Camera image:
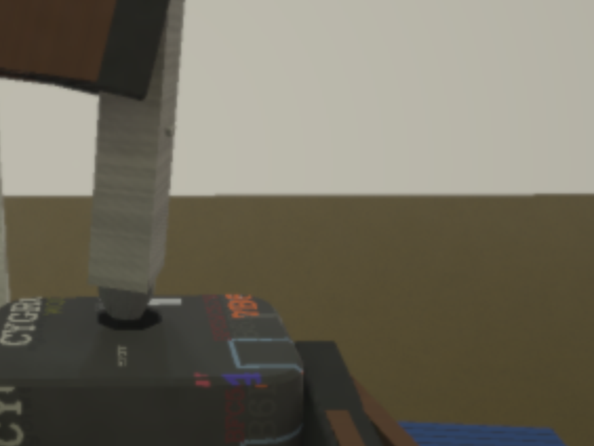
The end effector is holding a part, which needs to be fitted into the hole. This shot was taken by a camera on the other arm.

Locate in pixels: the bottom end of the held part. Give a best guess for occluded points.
(124, 313)
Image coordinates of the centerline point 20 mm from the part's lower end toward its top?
(133, 188)
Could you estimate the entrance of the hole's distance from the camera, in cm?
12.3 cm
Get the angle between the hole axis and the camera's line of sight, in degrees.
66.8
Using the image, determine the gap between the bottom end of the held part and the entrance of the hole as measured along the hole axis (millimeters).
1
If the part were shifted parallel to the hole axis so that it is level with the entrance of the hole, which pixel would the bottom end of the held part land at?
(125, 320)
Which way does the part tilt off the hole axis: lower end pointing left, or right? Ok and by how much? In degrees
5.5° left
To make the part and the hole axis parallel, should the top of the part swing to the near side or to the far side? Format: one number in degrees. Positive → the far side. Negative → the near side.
-1.5
